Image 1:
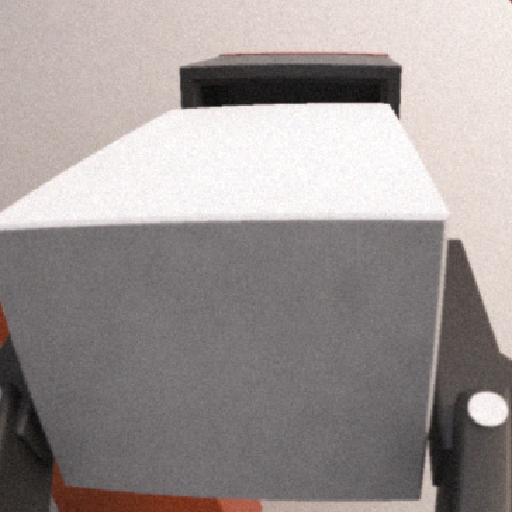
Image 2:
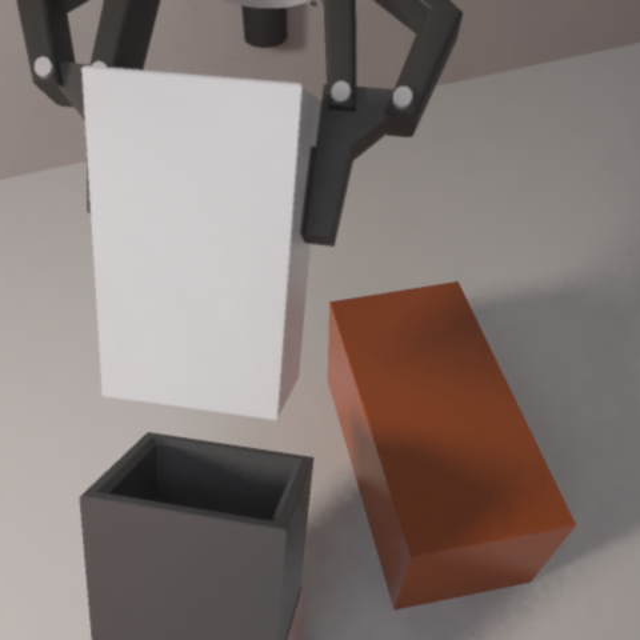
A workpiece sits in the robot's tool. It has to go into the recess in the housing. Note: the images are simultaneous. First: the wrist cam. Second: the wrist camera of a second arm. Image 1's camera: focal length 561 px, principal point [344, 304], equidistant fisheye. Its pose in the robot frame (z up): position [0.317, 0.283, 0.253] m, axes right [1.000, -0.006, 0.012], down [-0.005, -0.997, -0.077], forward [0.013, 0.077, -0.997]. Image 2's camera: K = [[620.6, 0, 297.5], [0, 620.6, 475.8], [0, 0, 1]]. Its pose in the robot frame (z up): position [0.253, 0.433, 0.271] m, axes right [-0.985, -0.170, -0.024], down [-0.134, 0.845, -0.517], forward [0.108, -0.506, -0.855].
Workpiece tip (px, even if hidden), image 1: [281, 185]
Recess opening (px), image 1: [289, 153]
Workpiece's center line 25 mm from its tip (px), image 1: [267, 221]
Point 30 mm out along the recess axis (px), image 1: [277, 181]
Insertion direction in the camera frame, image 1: [0.00, -0.47, 0.88]
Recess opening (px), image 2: [207, 474]
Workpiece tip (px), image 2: [208, 387]
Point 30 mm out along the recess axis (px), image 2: [209, 384]
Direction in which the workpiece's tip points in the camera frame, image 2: [-0.08, 0.89, 0.45]
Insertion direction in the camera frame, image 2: [-0.08, 0.89, 0.45]
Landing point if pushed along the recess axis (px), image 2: [206, 472]
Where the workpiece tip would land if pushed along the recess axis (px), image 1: [291, 158]
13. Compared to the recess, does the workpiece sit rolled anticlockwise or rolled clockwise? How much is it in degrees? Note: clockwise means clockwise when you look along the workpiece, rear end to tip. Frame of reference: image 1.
1° anticlockwise
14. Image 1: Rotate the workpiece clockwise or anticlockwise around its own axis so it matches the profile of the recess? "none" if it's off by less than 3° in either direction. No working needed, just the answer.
none
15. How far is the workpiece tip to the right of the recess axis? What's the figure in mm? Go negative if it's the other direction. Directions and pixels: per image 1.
0.8
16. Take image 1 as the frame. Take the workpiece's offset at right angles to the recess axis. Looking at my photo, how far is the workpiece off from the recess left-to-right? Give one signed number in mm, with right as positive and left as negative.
+0.8 mm
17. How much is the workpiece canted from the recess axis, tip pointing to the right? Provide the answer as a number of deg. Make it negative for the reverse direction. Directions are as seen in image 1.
0
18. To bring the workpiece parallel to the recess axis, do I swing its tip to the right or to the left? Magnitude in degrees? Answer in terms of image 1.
0°
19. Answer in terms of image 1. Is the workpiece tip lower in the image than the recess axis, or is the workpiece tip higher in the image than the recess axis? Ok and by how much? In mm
1.5 mm lower
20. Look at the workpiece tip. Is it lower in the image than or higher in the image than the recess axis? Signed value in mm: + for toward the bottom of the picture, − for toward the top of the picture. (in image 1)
1.5
